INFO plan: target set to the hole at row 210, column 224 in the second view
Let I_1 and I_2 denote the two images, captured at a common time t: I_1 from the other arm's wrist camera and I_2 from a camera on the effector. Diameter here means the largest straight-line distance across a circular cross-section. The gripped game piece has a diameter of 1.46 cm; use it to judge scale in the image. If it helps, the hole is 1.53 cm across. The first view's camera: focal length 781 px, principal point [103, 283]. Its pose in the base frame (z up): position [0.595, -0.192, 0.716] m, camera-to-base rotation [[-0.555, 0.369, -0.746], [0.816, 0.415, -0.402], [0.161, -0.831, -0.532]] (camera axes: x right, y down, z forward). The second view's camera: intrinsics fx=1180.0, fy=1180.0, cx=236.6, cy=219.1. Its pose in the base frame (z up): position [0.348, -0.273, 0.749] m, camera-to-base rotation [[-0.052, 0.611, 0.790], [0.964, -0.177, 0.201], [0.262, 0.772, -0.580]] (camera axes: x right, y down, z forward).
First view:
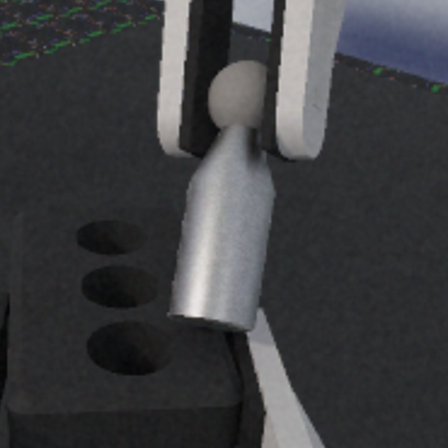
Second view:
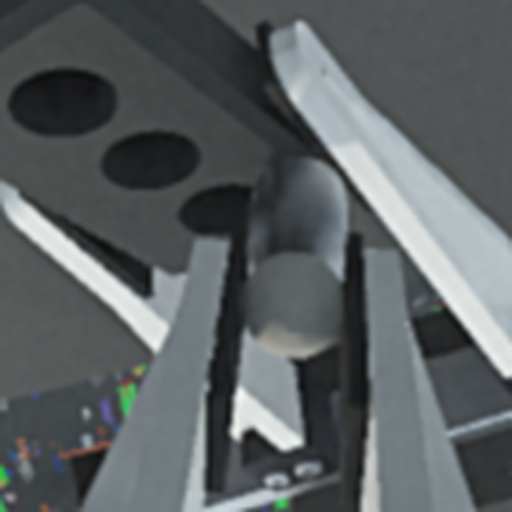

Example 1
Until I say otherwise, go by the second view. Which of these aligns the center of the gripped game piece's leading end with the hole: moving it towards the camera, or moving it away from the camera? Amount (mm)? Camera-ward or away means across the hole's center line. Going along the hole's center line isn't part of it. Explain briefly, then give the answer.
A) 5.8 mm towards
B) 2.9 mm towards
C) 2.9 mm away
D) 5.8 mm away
The second view: leading end at [299, 200], hole at [224, 210]
The first view: leading end at [210, 325], hole at [131, 347]
Let g be the gap along the axis, d the offset away from the second view's camera, and s the offset to the right in the second view
s ≈ 11.9 mm
In the second view it looks 0.3 mm out along the axis: 0.84 g + 0.54 d - 0.02 s = 0.3
In the first view it looks 4.3 mm out along the axis: 0.8 g - 0.57 d - 0.21 s = 4.3
Solving: g = 4.4 mm, d = -5.8 mm
Answer: D

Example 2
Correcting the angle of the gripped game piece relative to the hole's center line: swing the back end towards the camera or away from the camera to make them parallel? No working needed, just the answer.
away

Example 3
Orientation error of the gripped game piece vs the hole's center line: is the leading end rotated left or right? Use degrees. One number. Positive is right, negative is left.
6
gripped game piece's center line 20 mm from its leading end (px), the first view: [228, 209]
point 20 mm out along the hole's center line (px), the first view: [136, 244]
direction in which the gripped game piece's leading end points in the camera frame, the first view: [-0.17, 0.98, -0.10]
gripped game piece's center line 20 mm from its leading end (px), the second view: [296, 247]
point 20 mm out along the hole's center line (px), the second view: [242, 319]
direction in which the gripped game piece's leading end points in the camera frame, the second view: [0.07, -0.34, 0.94]
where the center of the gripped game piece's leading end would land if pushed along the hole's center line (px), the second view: [294, 177]
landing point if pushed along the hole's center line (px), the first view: [208, 346]

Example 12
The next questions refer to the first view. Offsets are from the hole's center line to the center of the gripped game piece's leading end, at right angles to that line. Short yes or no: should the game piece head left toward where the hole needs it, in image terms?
Yes
